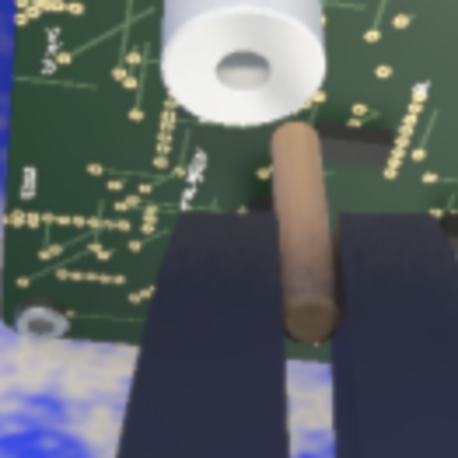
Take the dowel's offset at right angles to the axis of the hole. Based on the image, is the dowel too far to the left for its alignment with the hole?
No
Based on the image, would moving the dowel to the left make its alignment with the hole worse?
No
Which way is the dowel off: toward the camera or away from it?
Away from the camera, 5.5 mm.
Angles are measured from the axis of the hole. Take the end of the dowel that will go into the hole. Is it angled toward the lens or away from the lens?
Away from the lens
